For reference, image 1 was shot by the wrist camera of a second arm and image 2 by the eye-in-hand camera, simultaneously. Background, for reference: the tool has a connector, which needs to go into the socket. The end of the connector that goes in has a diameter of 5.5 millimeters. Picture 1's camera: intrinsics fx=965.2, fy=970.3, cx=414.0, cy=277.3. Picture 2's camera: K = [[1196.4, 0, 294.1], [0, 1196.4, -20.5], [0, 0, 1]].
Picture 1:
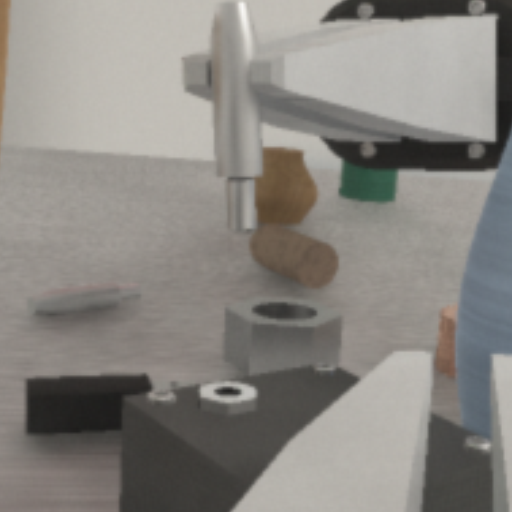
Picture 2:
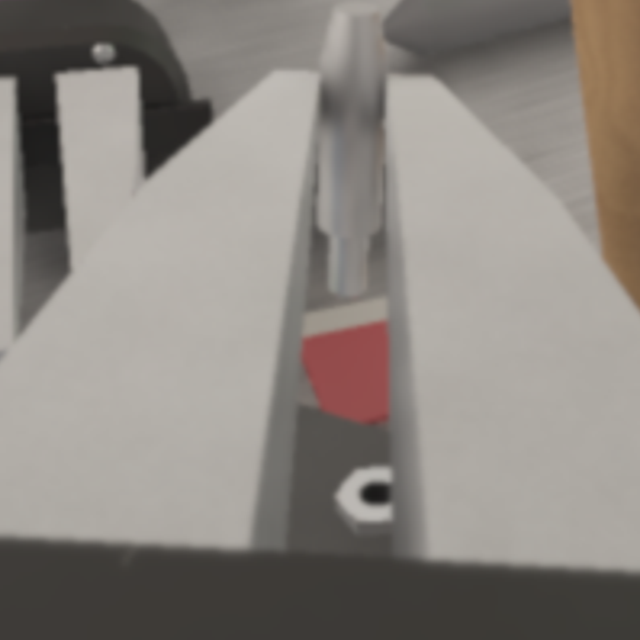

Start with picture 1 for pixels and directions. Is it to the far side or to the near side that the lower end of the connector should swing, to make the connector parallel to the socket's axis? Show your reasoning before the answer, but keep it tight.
If it were straight, the connector would be seen about 79° from end-on
It's seen about 82° from end-on
Its rear end leans 82 - 79 = 3° to the far side, so its lower end points to the near side
Answer: far side
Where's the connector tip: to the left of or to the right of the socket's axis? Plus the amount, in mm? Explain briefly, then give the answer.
Lower end at (241, 232), socket at (228, 391)
Gap along the axis ≈ 33.7 mm
Pushed straight in, it lands at (232, 395)
Its miss has a component of 4.4 px right
Scale that way ≈ 4.99 px/mm
Offset = 4.4 / 4.99 = 0.9 mm
Answer: right, 0.9 mm
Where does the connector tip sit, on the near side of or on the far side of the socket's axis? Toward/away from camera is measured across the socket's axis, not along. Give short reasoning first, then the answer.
Picture 1: lower end at (241, 232), socket at (228, 391)
Picture 2: lower end at (346, 291), socket at (377, 493)
Let g be the gap along the axis, d the offset away from picture 1's camera, and s the offset to the right in picture 1
s ≈ 0.9 mm
In picture 1 it looks 30.9 mm out along the axis: 0.94 g + 0.34 d = 30.9
In picture 2 it looks 27.1 mm out along the axis: 0.77 g - 0.57 d - 0.27 s = 27.1
Solving: g = 33.7 mm, d = -2.4 mm
Answer: near side
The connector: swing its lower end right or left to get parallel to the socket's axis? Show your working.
Lower end at (241, 232)
30 mm back along its center line: (235, 74)
If it were straight, that would be at (251, 74)
The difference has a component of 15.8 px left
At about 5.39 px/mm, that's 15.8 / 5.39 = 2.9 mm
Its rear end leans asin(2.9 / 30) = 6° that way, so its lower end points right
Answer: left
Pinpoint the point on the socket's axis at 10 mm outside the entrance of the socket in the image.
(230, 345)
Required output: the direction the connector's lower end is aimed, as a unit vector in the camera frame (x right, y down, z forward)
[0.01, 0.98, 0.18]
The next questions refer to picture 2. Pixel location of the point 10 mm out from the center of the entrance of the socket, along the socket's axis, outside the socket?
(372, 437)
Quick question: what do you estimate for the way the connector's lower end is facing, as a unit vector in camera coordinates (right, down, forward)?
[-0.02, 0.96, 0.28]
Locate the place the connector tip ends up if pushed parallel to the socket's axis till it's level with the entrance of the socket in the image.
(365, 487)
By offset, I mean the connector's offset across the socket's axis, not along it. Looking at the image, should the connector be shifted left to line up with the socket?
No
